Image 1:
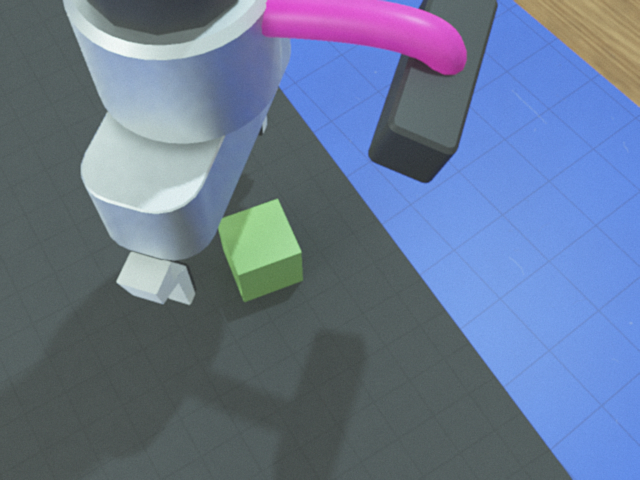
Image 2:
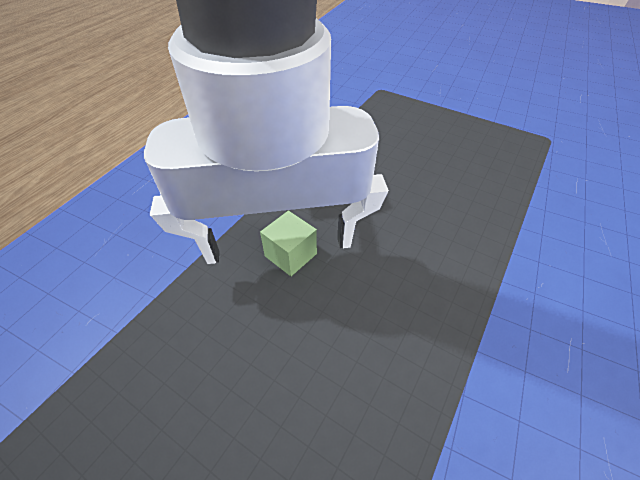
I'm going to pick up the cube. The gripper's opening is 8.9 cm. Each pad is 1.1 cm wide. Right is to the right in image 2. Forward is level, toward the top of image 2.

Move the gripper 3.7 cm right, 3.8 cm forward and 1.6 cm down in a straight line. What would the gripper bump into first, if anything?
The cube
